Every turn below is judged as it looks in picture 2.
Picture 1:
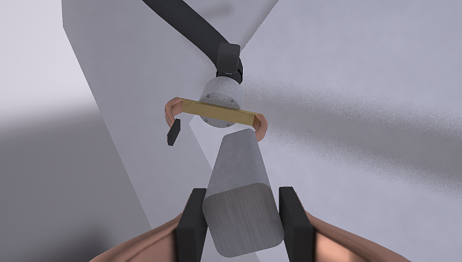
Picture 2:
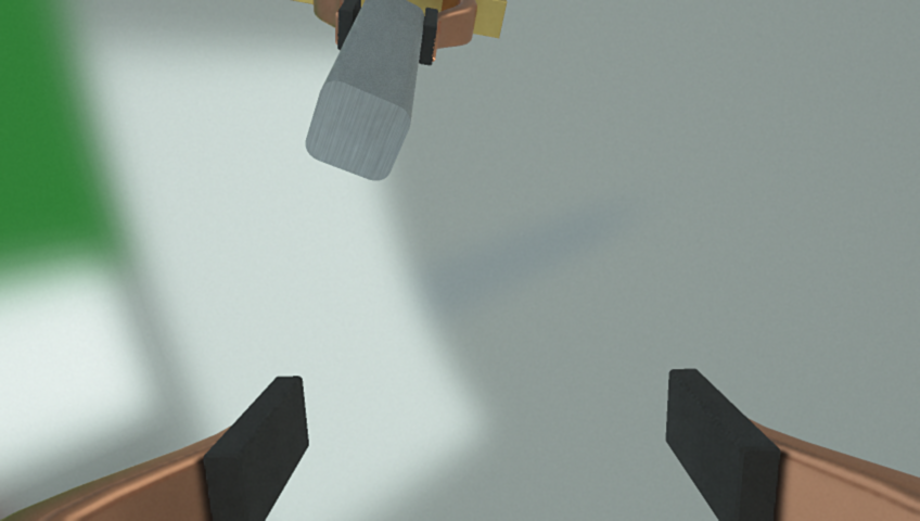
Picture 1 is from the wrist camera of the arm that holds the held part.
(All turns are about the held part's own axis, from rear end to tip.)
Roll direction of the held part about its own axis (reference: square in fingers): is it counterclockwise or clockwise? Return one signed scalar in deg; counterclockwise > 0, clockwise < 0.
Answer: -15.1

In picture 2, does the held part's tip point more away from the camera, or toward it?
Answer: toward

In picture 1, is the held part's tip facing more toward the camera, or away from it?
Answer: away
